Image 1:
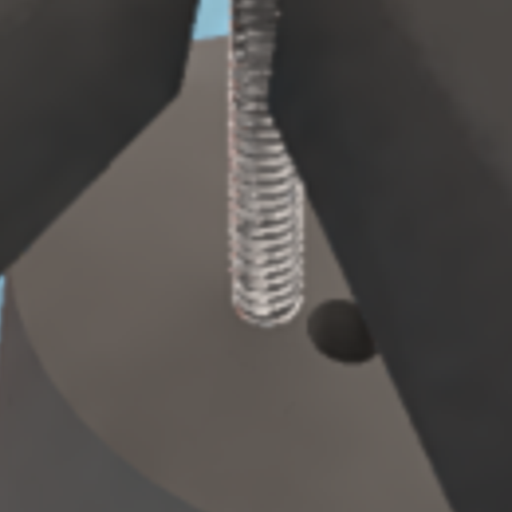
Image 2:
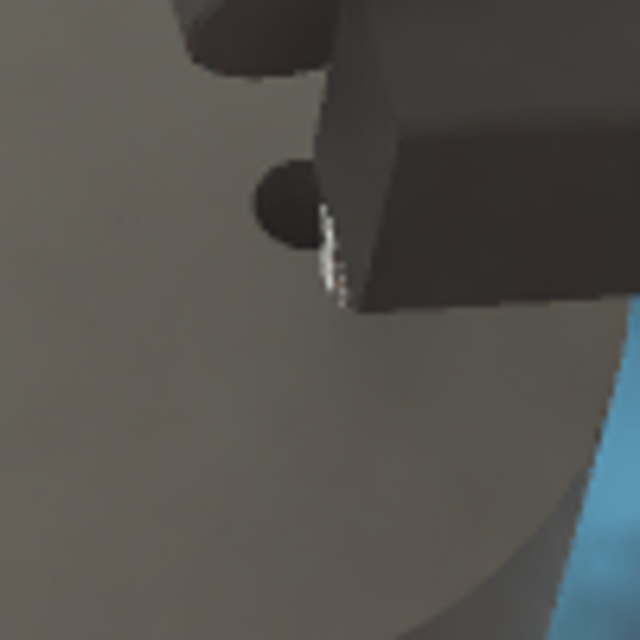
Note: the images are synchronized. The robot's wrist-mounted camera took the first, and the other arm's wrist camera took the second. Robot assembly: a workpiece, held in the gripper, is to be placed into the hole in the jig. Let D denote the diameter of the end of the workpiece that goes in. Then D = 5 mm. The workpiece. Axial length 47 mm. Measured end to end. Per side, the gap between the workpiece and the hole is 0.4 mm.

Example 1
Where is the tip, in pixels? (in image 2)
[367, 268]
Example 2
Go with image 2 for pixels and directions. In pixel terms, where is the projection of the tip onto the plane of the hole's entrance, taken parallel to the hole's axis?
[362, 297]
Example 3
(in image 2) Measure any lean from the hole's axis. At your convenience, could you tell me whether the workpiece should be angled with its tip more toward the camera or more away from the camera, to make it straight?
Toward
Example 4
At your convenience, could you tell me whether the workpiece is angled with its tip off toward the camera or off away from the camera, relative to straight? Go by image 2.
Away
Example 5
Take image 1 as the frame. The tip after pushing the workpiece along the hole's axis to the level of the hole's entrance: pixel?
[259, 333]
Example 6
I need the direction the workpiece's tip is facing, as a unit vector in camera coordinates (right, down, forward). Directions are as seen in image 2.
[-0.02, 0.46, 0.89]
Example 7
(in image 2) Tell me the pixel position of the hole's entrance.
[305, 204]
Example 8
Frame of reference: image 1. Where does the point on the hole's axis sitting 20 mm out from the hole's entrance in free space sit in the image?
[399, 122]
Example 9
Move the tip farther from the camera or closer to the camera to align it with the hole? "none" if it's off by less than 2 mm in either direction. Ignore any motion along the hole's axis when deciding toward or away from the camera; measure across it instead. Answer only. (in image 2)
farther
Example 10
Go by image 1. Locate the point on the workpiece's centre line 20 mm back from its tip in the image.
[265, 62]
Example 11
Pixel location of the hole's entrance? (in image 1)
[345, 331]
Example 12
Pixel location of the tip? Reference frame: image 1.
[266, 303]
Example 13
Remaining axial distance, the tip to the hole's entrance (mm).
3 mm
